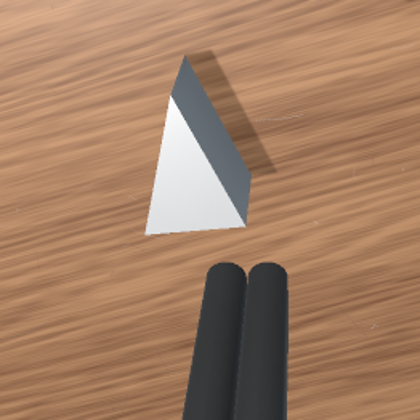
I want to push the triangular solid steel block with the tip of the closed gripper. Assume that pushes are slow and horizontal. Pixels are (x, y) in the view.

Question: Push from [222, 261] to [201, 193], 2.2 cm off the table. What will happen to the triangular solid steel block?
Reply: It slides along with almost no turn.
